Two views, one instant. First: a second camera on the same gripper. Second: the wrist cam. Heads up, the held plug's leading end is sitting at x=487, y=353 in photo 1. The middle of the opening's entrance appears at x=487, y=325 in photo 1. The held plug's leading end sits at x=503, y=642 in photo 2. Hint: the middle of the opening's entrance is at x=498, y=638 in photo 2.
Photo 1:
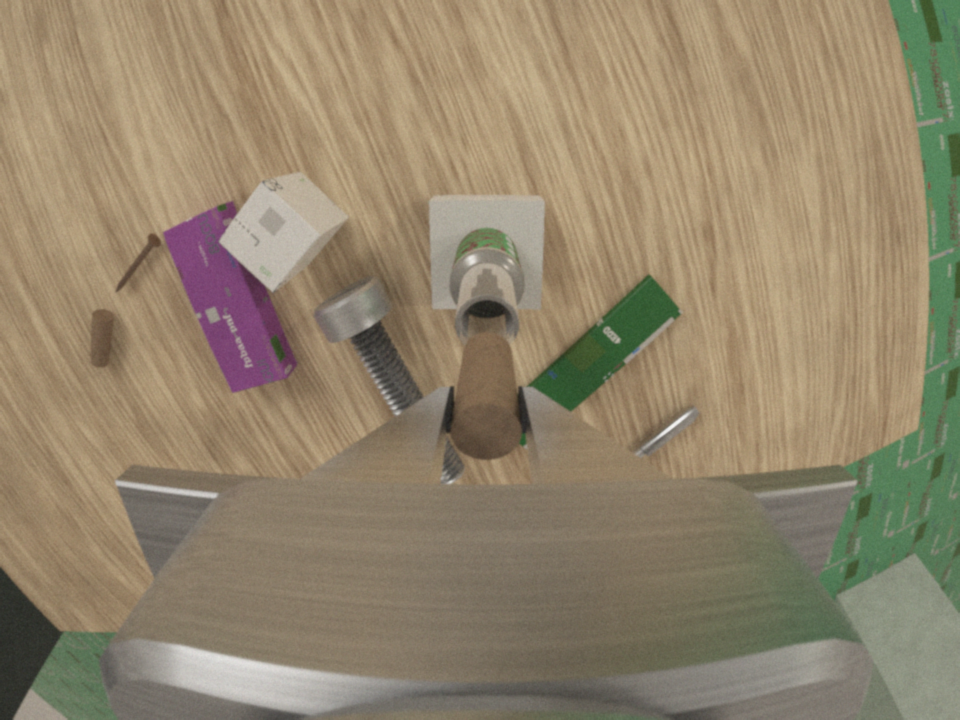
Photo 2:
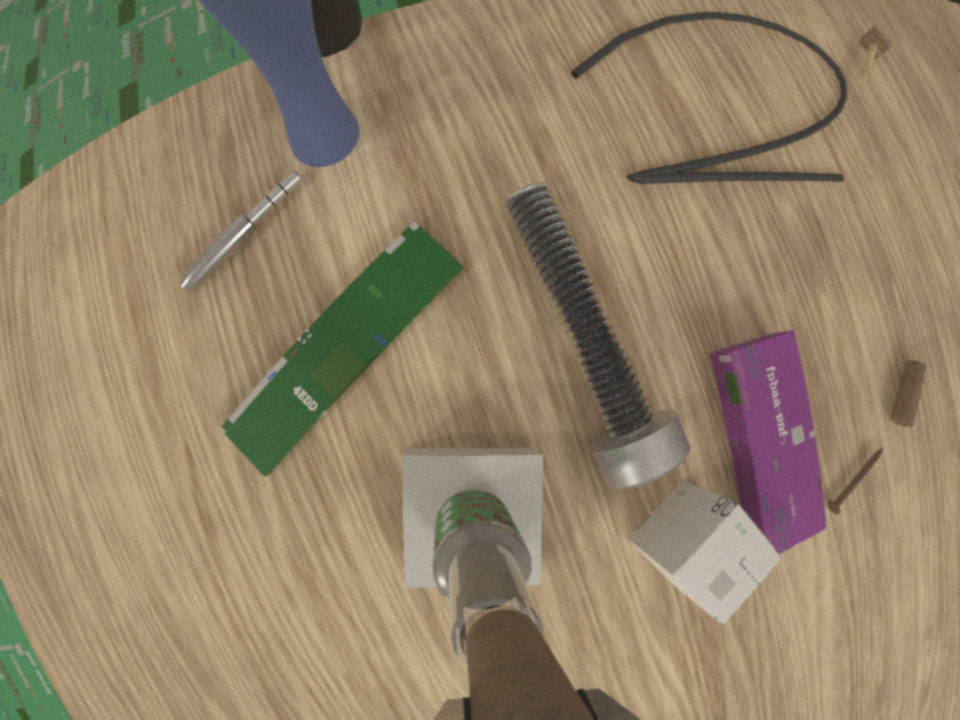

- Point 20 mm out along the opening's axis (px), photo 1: x=487, y=352
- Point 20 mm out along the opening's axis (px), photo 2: x=510, y=690
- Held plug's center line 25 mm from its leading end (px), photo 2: x=525, y=712
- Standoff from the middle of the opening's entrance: 10.3 mm
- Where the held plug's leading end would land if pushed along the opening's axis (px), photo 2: x=497, y=618
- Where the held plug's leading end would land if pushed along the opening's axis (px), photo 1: x=487, y=339
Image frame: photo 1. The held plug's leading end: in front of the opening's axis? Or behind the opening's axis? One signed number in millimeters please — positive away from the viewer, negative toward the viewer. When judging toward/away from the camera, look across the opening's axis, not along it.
4.7
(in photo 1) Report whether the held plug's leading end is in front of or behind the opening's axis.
Behind
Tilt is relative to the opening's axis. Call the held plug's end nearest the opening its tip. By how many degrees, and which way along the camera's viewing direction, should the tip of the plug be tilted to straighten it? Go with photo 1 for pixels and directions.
4.2° away from the camera
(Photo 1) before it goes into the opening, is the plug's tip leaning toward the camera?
yes
